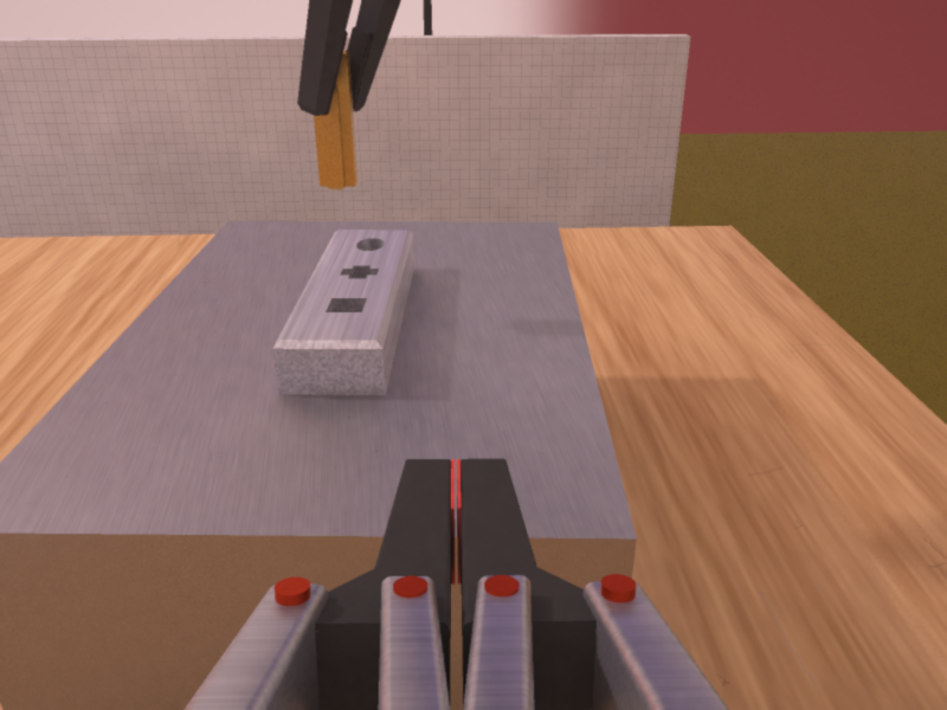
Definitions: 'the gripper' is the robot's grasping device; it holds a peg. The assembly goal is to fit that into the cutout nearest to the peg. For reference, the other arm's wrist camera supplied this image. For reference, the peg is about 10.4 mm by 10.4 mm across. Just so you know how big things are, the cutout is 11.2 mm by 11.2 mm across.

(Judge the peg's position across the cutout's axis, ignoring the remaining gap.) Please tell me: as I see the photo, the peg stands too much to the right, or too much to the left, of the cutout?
Too much to the left

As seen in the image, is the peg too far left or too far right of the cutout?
Too far left
